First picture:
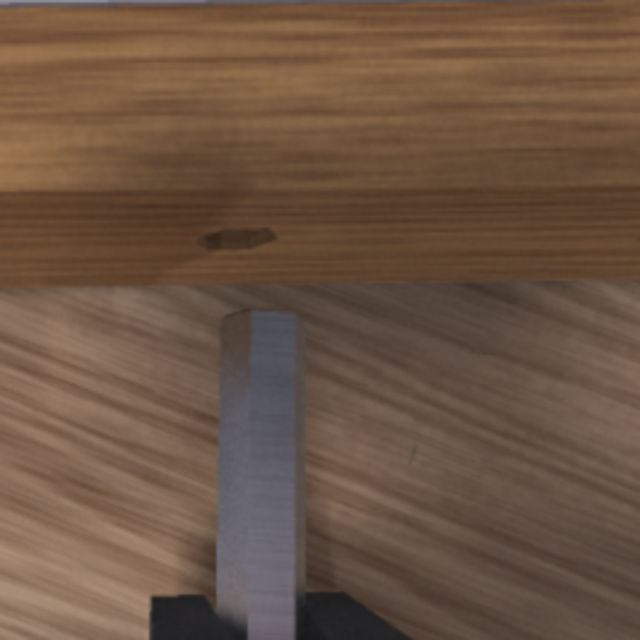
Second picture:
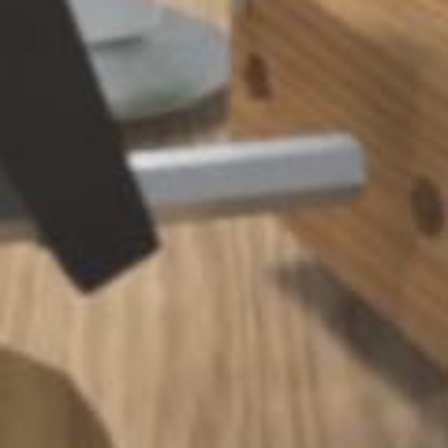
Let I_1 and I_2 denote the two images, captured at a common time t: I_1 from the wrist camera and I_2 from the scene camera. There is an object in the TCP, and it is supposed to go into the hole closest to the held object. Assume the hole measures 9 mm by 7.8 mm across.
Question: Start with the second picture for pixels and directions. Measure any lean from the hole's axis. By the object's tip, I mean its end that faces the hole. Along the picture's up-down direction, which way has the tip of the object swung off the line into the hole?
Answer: Downward

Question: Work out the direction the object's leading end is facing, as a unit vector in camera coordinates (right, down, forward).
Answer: [0.90, -0.12, 0.42]

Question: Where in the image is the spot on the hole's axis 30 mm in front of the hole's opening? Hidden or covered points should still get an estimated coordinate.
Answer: (194, 255)

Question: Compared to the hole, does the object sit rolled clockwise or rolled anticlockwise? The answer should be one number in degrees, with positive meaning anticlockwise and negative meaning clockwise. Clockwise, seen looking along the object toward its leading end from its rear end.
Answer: 1

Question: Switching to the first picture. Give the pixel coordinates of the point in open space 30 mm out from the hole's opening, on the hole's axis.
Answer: (254, 526)

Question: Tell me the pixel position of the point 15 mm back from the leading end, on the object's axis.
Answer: (261, 469)

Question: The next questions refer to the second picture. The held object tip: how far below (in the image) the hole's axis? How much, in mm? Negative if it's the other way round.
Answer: -6

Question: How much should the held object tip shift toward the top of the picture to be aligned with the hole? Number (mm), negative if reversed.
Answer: -6

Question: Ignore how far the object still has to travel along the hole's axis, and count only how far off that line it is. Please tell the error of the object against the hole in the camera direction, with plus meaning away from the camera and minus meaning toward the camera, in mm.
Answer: -3 mm

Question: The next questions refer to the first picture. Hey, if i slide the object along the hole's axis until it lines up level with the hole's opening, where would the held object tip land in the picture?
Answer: (256, 219)

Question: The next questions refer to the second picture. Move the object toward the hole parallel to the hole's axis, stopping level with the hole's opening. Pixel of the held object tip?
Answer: (430, 154)

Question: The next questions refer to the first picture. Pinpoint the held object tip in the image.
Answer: (262, 316)

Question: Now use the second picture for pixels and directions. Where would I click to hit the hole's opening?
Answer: (427, 208)

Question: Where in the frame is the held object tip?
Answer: (356, 168)

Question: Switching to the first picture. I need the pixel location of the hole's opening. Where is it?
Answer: (236, 239)

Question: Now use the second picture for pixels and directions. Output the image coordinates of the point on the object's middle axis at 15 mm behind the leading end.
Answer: (232, 181)

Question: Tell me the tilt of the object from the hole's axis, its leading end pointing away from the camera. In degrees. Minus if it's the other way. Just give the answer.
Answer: -3

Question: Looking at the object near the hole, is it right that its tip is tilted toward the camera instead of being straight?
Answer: Yes
